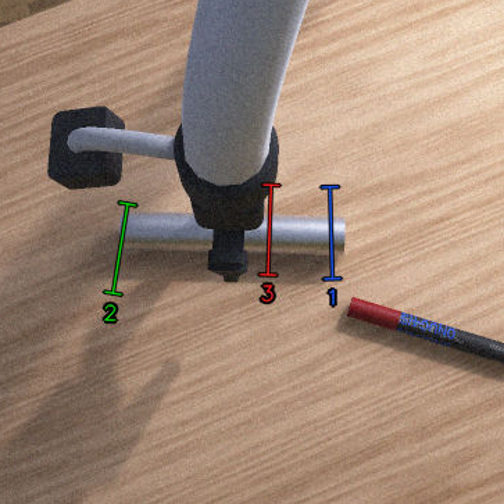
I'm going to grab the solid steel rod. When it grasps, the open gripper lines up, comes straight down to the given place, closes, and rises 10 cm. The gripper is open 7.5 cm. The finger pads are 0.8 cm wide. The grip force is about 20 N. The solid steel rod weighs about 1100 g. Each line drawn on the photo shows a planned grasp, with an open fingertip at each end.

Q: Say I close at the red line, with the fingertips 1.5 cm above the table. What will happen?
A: It swings in the fingers, since they grip too far from its center of mass.
